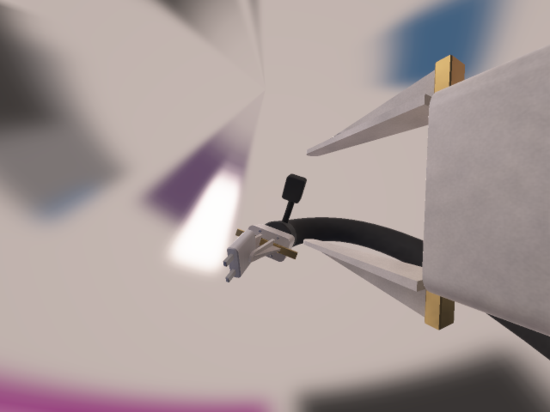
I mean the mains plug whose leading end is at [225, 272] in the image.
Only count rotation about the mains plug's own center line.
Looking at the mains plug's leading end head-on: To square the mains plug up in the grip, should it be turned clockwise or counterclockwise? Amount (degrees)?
Clockwise, 12.3°
